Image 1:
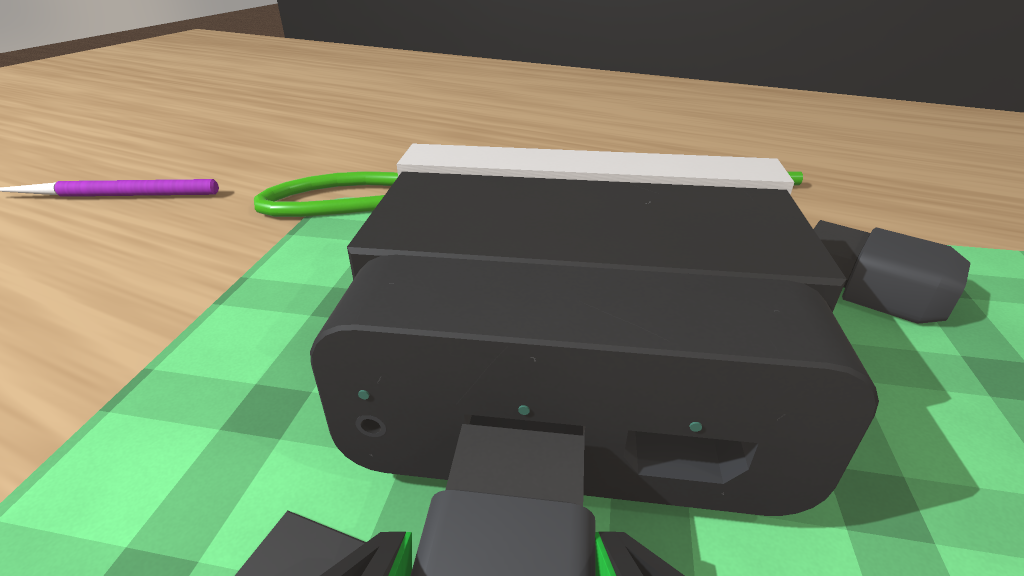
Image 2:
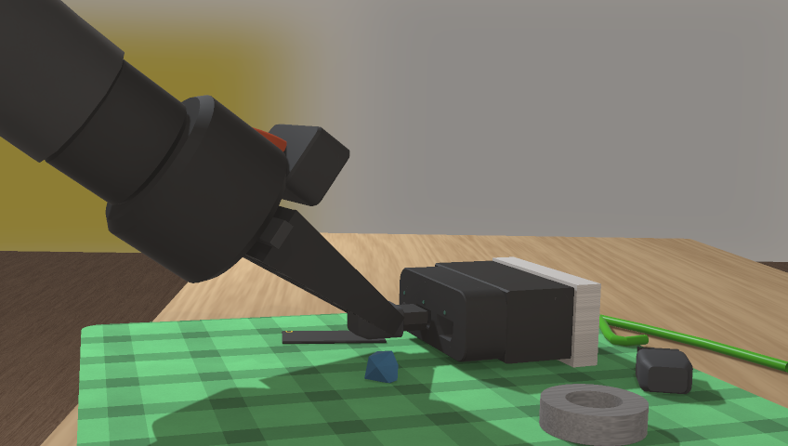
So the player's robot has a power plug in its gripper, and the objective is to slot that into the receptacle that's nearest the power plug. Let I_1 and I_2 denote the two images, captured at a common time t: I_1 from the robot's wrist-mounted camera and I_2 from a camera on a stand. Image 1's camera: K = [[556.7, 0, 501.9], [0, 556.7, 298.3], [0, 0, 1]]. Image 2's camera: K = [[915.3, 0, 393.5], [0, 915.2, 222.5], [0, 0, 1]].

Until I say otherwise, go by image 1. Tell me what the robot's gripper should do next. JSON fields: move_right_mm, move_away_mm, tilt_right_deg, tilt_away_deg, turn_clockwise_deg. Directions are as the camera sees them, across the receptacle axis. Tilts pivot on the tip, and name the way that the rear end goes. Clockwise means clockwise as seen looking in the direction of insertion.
{"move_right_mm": 0.0, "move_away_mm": -0.1, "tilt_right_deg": 0, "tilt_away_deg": 0, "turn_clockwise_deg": 0}

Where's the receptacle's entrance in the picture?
(523, 441)

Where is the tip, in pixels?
(522, 450)

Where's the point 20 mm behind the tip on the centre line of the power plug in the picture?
(508, 550)

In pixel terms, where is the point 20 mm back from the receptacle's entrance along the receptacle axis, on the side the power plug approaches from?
(510, 539)

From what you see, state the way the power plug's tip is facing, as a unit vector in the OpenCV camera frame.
[0.13, -0.57, 0.81]

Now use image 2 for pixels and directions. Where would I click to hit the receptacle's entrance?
(423, 316)

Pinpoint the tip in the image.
(420, 317)

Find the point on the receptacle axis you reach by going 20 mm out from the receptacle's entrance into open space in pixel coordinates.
(392, 318)

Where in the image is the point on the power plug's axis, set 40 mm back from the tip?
(356, 321)

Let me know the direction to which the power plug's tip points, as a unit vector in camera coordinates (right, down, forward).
[0.93, -0.02, 0.37]

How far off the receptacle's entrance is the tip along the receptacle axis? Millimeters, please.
2 mm

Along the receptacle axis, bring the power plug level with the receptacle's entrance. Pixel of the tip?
(423, 317)

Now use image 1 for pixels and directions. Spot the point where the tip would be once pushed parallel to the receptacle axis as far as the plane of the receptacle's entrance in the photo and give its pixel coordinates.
(523, 442)

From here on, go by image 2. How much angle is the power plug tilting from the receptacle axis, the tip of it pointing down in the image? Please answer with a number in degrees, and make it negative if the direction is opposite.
0
